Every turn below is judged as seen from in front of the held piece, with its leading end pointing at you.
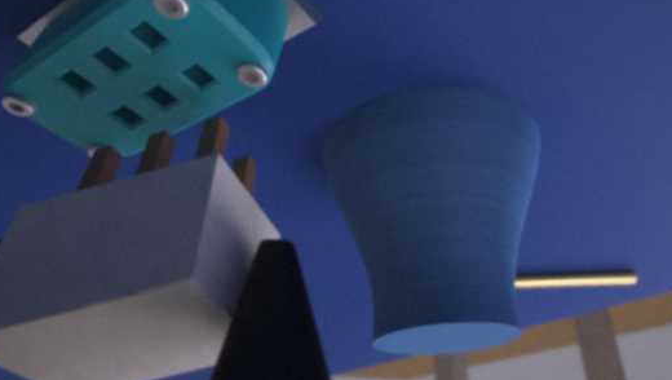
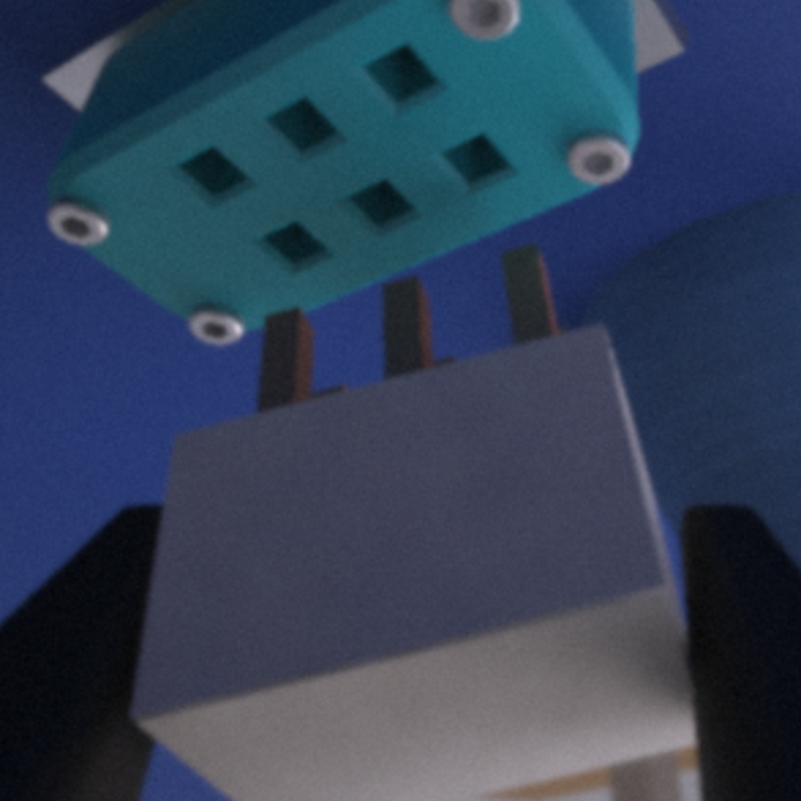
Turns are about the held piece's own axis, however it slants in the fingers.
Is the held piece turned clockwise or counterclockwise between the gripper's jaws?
Clockwise
